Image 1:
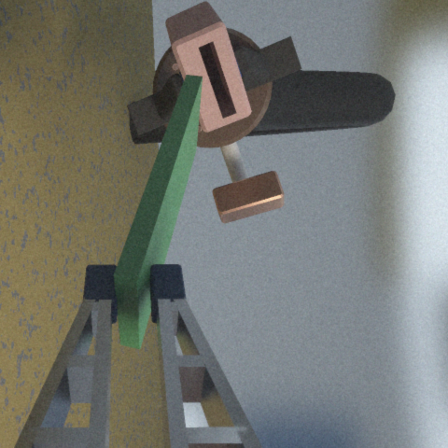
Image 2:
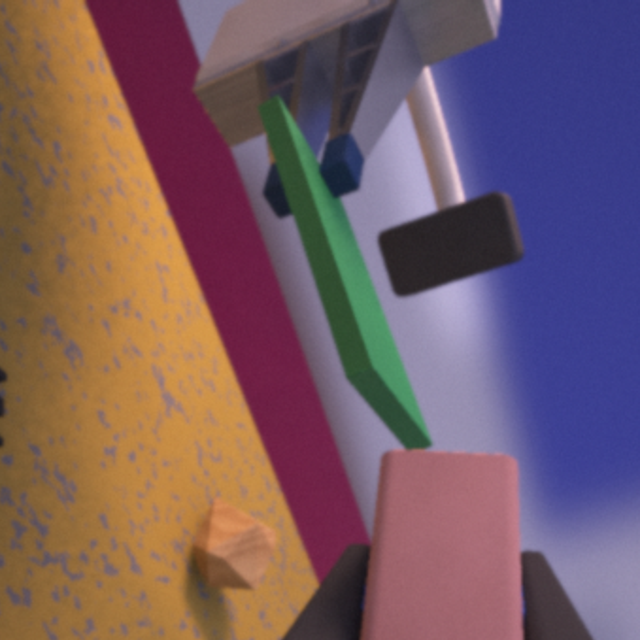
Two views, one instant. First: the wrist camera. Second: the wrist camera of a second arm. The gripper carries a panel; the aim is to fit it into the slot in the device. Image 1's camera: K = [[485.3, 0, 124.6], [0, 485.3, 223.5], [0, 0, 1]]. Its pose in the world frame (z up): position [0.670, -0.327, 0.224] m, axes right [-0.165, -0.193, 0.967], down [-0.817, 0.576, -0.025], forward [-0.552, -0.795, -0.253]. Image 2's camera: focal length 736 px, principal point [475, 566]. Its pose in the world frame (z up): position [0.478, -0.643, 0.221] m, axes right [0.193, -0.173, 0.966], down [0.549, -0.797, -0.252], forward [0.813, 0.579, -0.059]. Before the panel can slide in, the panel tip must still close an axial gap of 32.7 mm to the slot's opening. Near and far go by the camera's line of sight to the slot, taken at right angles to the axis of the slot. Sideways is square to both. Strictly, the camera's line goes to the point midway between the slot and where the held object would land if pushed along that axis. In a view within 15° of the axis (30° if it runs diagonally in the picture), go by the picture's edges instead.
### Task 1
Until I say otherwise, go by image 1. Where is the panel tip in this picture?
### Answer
[191, 114]
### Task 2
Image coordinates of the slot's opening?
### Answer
[218, 81]
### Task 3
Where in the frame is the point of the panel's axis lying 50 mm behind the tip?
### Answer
[164, 199]
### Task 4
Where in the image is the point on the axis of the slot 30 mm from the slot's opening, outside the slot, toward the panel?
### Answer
[229, 105]
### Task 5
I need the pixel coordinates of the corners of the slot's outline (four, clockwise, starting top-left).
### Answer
[198, 47], [213, 41], [236, 113], [222, 118]
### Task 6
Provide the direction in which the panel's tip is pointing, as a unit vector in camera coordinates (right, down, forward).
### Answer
[0.27, -0.72, 0.64]
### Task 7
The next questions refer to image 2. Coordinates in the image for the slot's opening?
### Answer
[456, 522]
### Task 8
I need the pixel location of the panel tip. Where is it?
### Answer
[393, 415]
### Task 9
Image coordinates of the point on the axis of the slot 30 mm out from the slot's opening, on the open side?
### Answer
[459, 416]
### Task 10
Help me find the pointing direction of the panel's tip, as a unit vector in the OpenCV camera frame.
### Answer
[0.32, 0.85, -0.42]
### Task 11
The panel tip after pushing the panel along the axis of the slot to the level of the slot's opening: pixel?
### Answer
[382, 529]
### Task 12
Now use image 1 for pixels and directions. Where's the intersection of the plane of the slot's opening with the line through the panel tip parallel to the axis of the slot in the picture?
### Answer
[184, 87]
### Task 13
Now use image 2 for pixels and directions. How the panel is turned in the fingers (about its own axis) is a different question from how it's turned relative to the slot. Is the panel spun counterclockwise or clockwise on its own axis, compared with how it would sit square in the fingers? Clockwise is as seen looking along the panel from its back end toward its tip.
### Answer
Counterclockwise
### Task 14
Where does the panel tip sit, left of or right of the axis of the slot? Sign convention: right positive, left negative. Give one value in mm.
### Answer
-15
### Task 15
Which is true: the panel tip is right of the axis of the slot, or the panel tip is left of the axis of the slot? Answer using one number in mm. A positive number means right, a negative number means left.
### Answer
-15
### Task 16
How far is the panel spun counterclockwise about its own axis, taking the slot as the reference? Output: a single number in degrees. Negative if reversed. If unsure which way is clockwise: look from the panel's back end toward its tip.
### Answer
-23
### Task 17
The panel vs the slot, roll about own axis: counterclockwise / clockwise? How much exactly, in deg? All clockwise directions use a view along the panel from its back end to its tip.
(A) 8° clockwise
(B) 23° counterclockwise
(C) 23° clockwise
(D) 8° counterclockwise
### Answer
C
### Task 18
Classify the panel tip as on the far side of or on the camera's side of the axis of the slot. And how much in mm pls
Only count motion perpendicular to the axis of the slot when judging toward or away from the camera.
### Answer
Far side, 4 mm
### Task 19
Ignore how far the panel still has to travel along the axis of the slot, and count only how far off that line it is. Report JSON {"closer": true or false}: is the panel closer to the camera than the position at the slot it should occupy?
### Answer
{"closer": false}
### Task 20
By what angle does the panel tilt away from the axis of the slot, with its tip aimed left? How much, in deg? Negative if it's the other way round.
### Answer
-20
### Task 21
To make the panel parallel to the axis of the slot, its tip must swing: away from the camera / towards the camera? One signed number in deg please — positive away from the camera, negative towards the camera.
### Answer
-6
